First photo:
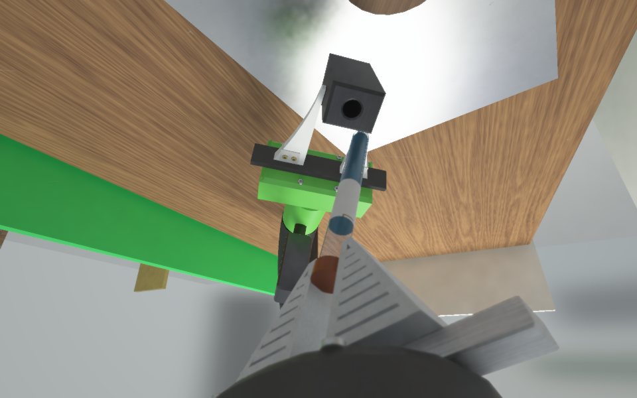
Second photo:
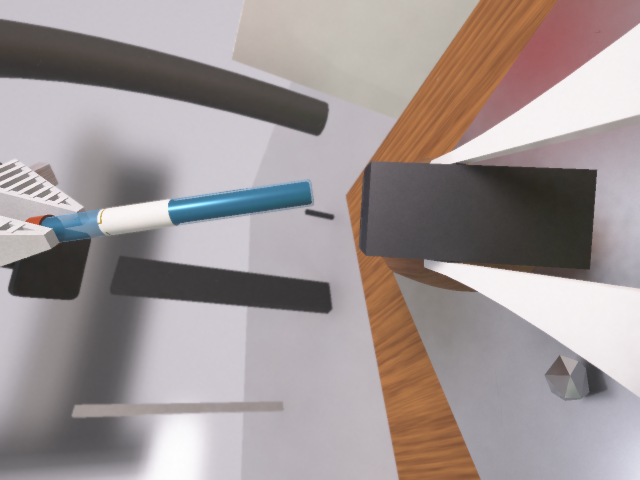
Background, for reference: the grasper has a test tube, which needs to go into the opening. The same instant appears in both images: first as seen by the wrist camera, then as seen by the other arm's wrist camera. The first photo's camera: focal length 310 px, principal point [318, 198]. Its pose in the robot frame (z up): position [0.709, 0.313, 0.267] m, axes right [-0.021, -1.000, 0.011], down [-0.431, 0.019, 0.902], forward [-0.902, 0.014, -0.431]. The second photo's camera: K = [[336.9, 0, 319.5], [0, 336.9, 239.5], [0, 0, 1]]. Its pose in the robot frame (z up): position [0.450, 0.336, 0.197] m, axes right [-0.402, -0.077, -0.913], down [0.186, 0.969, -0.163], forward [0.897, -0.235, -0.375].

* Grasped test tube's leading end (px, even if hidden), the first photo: [360, 137]
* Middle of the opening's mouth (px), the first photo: [352, 109]
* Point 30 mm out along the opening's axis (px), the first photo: [357, 130]
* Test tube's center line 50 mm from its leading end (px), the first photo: [350, 185]
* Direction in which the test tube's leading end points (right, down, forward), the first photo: [0.20, -0.59, 0.78]
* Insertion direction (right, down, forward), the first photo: [0.00, -0.60, 0.80]
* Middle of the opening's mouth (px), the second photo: [361, 213]
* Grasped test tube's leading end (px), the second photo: [312, 192]
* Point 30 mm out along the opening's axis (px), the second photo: [285, 209]
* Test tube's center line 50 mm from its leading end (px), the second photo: [180, 211]
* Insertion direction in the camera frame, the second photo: [0.99, 0.06, -0.09]
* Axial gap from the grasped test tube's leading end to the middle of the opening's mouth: 18.7 mm
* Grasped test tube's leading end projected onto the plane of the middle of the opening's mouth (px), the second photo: [363, 194]
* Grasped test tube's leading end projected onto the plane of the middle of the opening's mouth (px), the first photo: [357, 124]
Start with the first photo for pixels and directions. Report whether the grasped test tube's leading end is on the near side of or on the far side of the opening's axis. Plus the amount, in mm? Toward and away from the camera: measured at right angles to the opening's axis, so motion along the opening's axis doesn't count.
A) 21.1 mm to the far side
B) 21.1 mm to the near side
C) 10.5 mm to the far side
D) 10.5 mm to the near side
C
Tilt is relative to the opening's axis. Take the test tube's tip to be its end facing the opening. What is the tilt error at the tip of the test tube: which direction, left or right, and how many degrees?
Right, 11.5°
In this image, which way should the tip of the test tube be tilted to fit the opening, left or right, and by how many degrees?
Left, 11.5 degrees
